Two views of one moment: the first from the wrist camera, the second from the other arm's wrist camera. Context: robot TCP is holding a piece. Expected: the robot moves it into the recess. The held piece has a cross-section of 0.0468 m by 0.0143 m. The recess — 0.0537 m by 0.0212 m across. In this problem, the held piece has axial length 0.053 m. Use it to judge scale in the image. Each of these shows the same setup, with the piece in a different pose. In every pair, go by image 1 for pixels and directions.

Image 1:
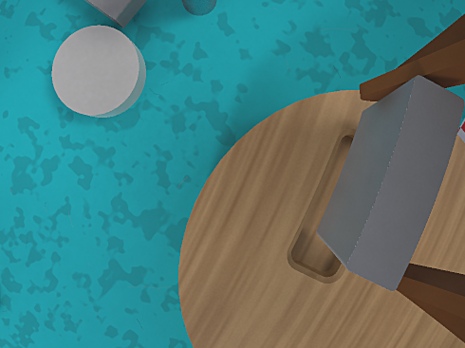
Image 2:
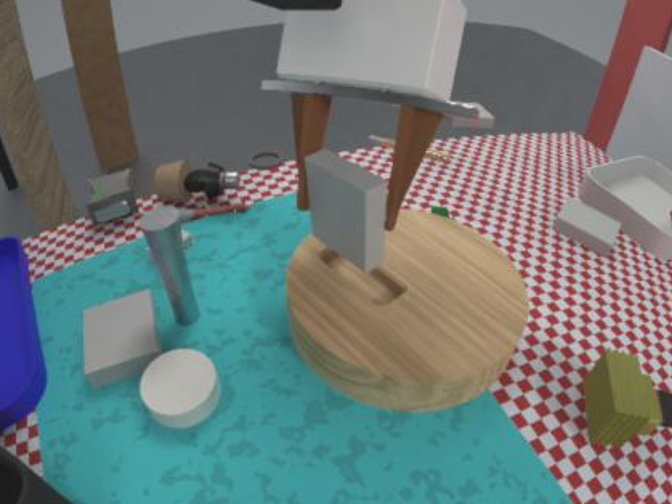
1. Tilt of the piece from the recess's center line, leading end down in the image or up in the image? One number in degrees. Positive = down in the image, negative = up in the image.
1
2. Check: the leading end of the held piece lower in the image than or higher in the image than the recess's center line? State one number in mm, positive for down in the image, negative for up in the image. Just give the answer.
-12

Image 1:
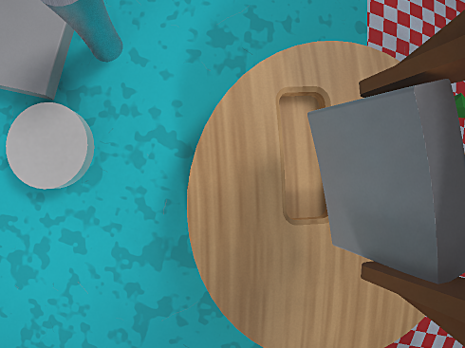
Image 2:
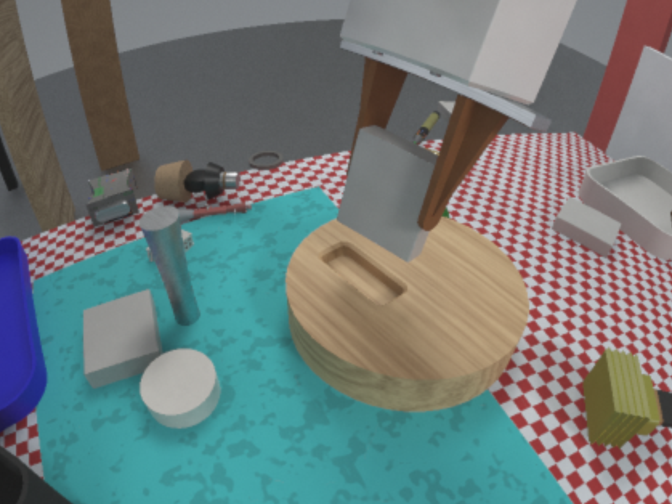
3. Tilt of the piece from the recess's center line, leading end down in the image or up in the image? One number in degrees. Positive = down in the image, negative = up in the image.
-4
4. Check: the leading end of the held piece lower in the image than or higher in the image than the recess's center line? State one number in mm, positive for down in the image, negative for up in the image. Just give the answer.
9
